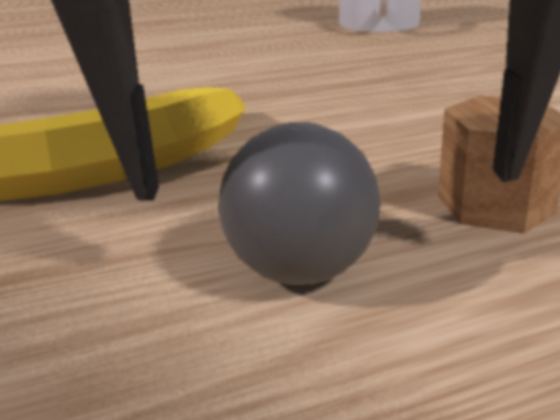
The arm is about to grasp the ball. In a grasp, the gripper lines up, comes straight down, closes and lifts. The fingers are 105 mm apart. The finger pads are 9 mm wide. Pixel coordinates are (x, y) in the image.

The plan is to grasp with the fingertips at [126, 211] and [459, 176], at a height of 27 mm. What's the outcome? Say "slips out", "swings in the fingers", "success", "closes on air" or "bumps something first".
success
